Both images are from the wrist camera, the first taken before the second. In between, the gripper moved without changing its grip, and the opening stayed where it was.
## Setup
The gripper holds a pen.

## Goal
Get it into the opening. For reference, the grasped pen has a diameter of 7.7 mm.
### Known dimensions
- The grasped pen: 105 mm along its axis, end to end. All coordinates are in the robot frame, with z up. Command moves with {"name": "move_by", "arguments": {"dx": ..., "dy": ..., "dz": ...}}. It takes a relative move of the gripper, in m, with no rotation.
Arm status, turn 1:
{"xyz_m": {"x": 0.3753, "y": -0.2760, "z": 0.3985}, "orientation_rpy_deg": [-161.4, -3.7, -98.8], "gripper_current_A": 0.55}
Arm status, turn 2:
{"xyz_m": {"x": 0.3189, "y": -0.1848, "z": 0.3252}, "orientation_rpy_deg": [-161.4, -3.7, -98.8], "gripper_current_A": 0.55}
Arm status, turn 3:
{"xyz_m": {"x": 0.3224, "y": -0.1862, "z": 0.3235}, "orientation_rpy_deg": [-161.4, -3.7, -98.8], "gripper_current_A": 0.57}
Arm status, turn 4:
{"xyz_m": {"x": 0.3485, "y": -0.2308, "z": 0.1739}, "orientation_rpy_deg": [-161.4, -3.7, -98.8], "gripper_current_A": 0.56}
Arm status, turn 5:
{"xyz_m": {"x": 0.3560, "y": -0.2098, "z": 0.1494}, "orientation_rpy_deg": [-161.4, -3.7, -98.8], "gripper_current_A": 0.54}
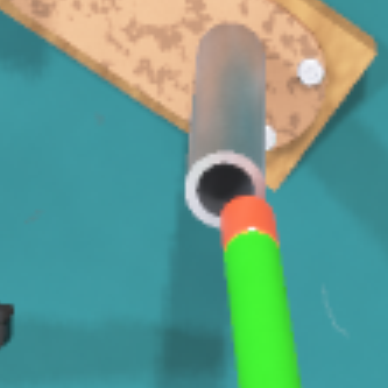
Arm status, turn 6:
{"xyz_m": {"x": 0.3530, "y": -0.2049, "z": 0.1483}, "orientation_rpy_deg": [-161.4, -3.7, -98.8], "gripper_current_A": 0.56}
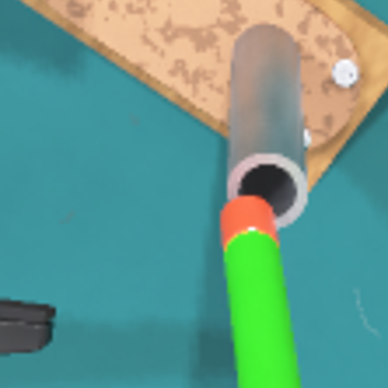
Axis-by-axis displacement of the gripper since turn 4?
{"x": 0.0045, "y": 0.0259, "z": -0.0256}
